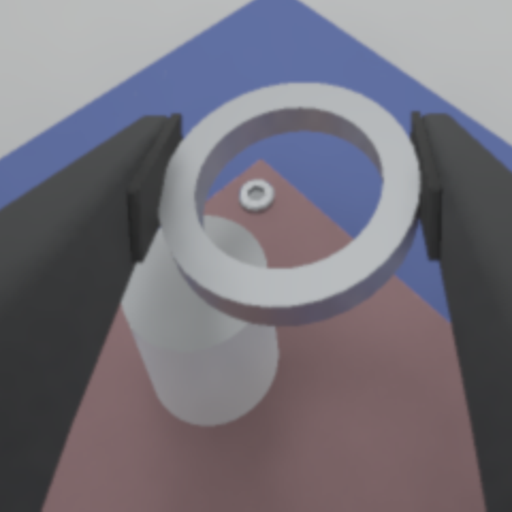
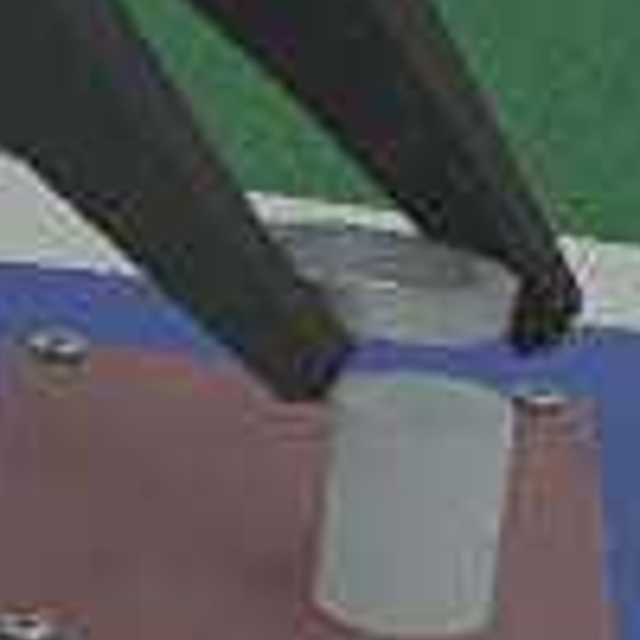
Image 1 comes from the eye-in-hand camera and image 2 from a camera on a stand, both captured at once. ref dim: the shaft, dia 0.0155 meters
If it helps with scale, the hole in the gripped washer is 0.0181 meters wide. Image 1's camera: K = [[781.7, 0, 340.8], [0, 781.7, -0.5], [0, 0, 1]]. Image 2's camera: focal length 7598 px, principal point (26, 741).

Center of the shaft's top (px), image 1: (194, 279)
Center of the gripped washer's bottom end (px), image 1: (294, 204)
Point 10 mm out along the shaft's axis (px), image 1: (181, 227)
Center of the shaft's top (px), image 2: (427, 402)
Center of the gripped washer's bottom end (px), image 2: (368, 305)
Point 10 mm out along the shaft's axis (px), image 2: (440, 294)
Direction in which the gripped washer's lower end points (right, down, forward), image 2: [-0.16, 0.94, 0.30]
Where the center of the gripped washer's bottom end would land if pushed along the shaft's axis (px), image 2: (353, 427)
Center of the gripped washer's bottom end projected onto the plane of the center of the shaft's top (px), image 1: (298, 263)
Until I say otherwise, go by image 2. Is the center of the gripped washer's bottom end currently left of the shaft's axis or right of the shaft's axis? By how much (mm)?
Left, 6.2 mm
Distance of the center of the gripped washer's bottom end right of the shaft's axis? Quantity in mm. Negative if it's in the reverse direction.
-6.2
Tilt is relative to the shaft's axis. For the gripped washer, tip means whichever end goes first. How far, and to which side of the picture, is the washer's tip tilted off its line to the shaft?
3.2° to the left
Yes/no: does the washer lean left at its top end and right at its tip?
no
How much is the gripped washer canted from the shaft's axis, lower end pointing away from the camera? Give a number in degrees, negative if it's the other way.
-4.0
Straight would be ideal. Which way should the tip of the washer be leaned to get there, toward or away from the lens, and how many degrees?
Away from the lens, 4.0°
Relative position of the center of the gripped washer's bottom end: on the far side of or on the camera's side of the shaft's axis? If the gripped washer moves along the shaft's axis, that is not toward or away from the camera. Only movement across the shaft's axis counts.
Camera's side
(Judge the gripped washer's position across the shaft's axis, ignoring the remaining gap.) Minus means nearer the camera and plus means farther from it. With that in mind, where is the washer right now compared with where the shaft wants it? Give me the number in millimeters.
-9.3 mm
